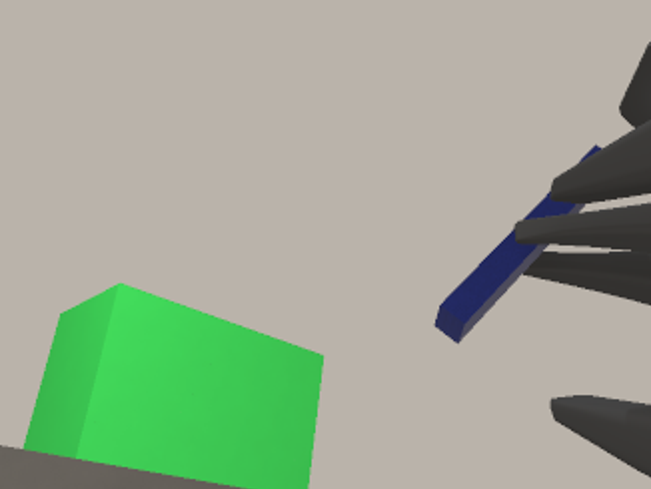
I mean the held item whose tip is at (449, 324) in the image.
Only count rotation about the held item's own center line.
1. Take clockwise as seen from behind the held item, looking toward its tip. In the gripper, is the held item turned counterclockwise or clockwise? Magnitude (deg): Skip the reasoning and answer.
1 degree counterclockwise
